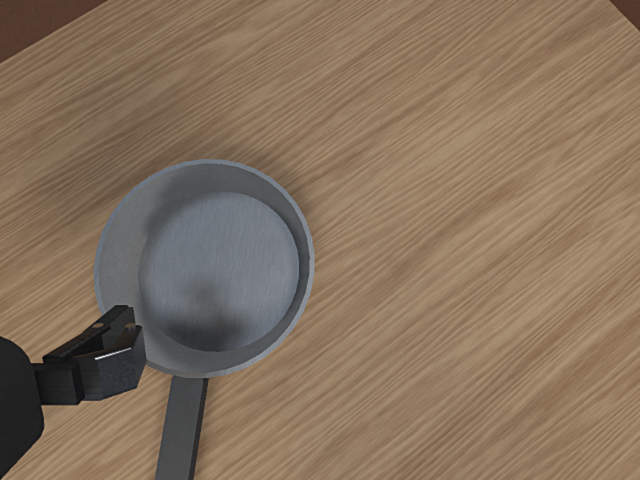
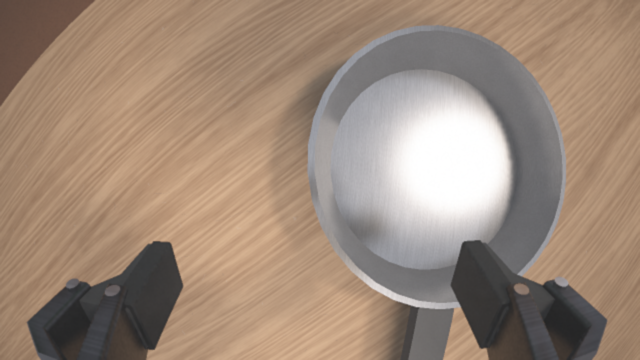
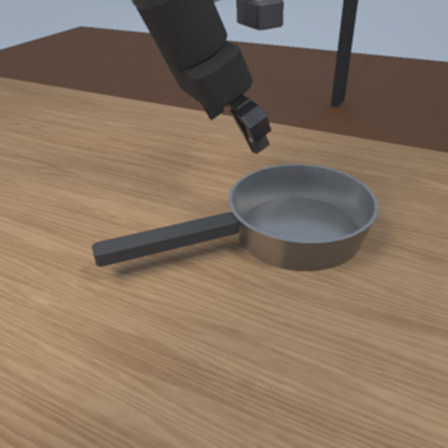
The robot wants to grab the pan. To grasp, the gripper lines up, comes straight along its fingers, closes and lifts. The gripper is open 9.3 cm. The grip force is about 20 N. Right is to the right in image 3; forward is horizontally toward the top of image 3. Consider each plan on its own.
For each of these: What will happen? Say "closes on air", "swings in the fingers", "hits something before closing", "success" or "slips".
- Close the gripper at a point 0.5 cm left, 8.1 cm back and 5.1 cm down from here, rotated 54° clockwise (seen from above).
closes on air
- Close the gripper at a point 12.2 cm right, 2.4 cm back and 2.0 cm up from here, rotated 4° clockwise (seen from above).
closes on air
